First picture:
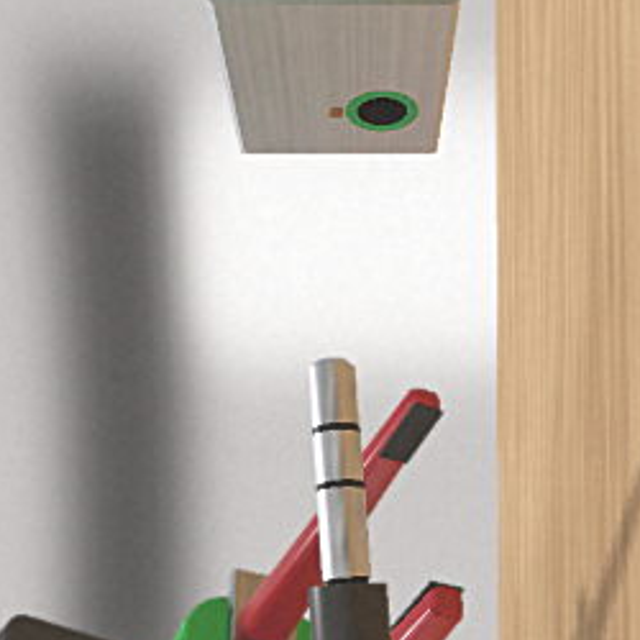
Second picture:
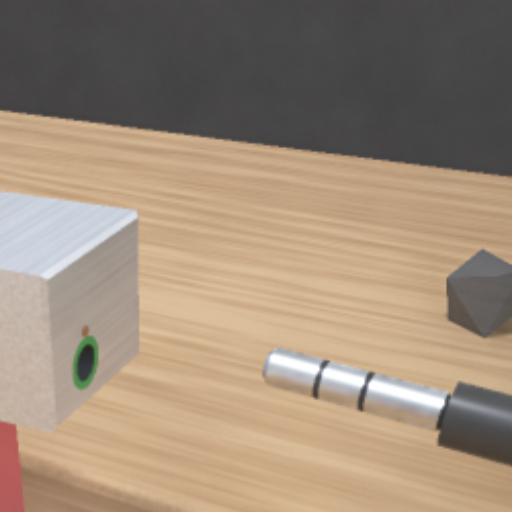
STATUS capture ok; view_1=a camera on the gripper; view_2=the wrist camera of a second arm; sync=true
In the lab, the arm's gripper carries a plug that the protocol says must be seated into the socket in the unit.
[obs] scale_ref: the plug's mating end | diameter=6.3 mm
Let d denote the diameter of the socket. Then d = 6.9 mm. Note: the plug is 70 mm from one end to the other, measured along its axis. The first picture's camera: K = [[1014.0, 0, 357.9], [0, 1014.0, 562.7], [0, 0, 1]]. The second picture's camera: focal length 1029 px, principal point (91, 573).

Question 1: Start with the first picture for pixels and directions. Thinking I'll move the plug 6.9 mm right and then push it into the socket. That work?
Not yet. Swing the plug's rear end 4° left, pivoting on its tip. Then make that move, and slide it straight in.
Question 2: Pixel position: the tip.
(331, 362)
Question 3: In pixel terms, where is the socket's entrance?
(382, 111)
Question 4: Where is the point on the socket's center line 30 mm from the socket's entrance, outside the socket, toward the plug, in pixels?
(382, 324)
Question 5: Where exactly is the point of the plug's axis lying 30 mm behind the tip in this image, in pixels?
(347, 586)
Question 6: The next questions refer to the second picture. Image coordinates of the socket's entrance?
(85, 362)
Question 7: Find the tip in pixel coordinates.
(267, 364)
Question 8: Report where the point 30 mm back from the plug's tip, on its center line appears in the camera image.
(448, 413)
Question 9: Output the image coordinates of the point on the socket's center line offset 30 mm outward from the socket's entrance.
(238, 395)
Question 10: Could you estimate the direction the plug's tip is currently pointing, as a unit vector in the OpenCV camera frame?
[-0.88, -0.33, 0.35]
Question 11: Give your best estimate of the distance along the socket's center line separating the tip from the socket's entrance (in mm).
35.1 mm
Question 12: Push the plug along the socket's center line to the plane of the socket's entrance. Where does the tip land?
(82, 328)
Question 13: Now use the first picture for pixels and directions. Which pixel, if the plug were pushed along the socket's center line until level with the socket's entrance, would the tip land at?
(331, 113)
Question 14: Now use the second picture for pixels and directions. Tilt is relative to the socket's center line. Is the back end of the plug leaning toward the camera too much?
No
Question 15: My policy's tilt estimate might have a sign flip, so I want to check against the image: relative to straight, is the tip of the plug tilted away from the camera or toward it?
The tip is tilted toward the camera.
